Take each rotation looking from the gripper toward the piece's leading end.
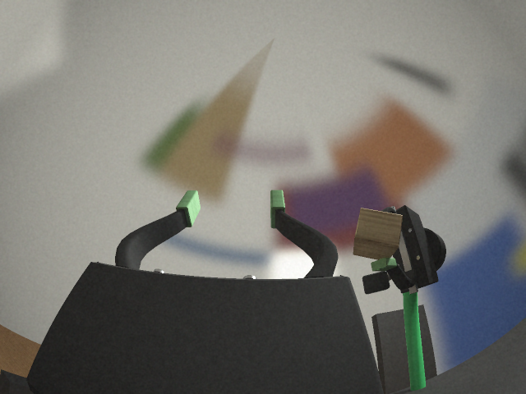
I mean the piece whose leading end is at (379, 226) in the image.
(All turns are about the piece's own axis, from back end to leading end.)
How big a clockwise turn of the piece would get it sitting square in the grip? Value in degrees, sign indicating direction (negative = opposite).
25
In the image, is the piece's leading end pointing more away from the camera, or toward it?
toward
